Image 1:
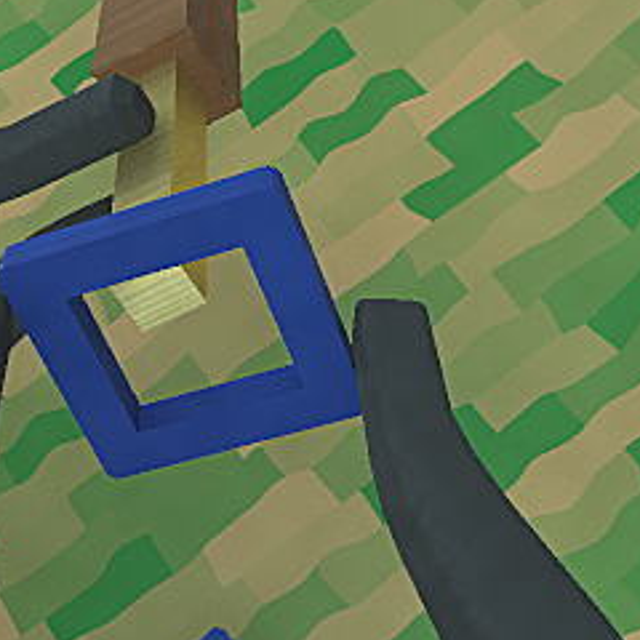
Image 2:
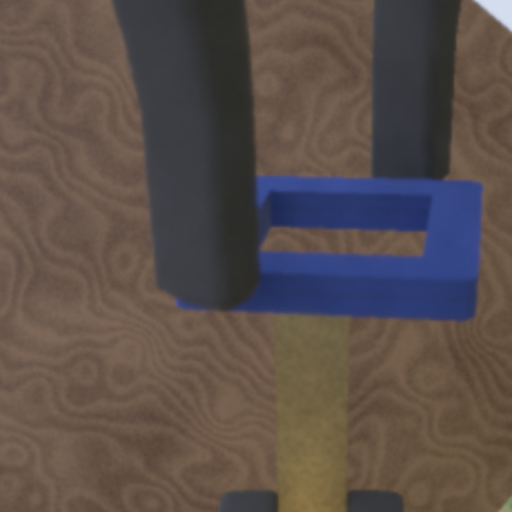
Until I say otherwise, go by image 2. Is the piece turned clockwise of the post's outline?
Yes.

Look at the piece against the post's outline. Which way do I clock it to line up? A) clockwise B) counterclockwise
B

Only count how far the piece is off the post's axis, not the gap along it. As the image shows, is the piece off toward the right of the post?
Yes

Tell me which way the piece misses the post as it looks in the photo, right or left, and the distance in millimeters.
Right, 3.2 millimeters

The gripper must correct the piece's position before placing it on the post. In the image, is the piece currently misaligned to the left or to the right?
To the right

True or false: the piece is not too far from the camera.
False

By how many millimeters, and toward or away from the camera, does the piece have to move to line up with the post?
2.4 mm toward the camera.

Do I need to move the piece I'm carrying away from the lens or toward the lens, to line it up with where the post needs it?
I need to move it toward the lens.

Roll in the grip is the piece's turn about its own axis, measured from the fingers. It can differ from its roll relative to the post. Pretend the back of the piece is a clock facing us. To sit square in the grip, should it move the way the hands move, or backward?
It should move the way the hands move, 22°.
